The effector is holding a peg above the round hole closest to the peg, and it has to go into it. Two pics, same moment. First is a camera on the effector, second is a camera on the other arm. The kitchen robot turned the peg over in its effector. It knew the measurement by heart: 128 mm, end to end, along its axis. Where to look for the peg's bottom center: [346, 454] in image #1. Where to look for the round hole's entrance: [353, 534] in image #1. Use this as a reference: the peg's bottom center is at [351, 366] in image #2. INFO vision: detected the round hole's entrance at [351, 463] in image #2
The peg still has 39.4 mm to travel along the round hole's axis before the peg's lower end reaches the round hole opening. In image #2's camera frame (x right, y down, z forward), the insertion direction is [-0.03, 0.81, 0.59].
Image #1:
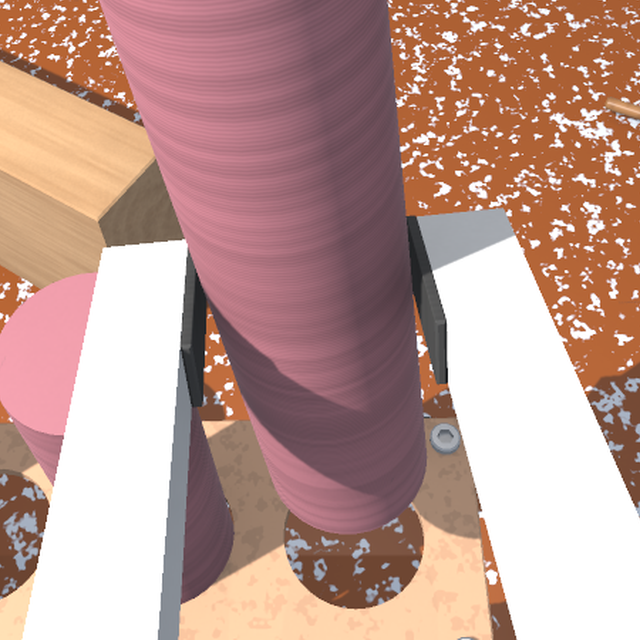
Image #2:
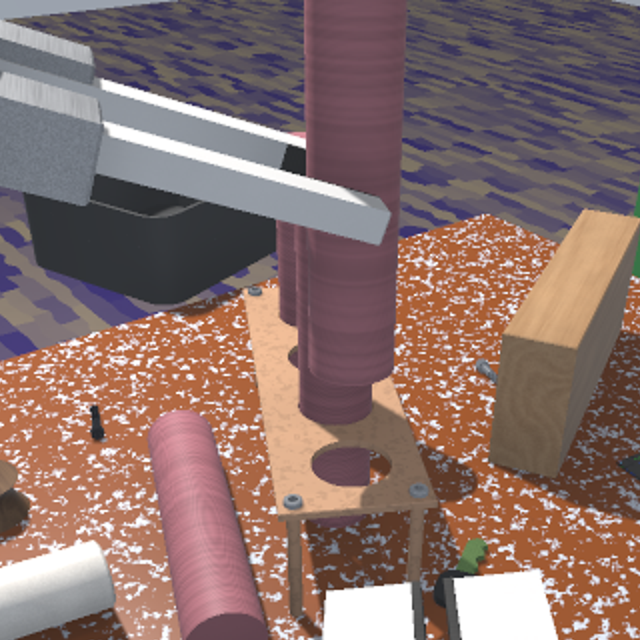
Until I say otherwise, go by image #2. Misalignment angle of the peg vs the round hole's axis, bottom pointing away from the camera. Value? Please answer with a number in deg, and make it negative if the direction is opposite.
-4
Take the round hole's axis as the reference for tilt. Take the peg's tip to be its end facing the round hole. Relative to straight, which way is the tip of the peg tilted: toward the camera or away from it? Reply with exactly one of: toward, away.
toward
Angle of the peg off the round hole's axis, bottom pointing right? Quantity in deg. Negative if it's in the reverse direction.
0
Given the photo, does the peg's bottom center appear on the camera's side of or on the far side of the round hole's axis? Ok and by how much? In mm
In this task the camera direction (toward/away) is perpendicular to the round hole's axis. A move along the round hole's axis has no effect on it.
0.1 mm to the far side
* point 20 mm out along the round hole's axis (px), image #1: [350, 495]
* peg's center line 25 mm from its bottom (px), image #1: [331, 385]
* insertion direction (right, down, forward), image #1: [0.10, 0.68, 0.73]
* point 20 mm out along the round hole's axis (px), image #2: [351, 415]
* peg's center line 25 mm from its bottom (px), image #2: [352, 296]
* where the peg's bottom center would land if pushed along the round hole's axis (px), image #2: [350, 462]
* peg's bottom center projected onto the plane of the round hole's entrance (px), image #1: [352, 535]
